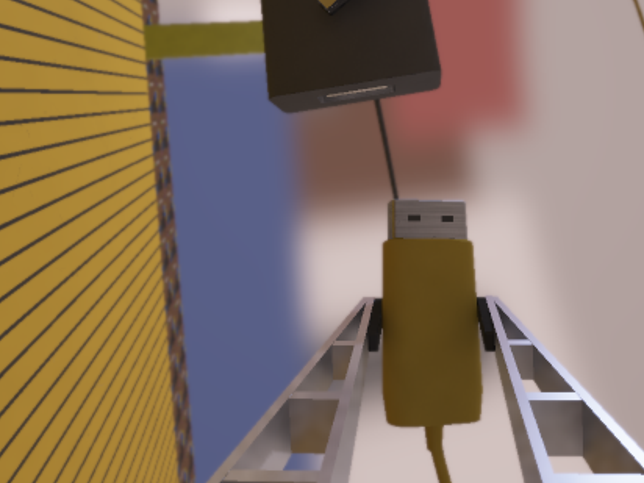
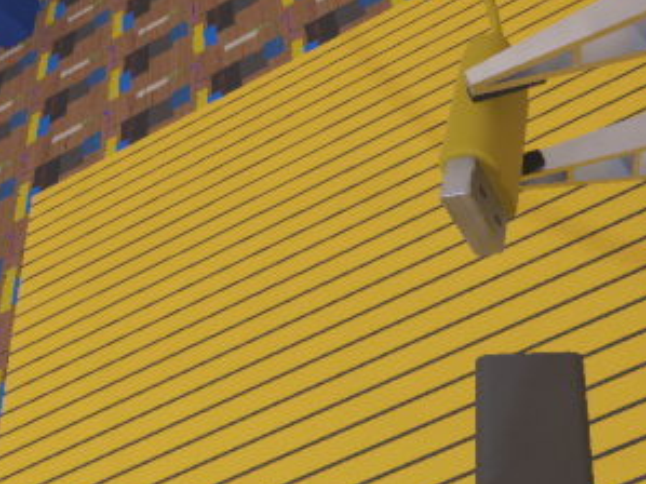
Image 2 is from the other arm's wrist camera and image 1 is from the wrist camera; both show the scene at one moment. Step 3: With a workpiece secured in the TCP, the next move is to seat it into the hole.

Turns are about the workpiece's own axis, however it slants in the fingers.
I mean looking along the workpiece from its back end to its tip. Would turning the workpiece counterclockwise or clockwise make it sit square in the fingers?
Counterclockwise
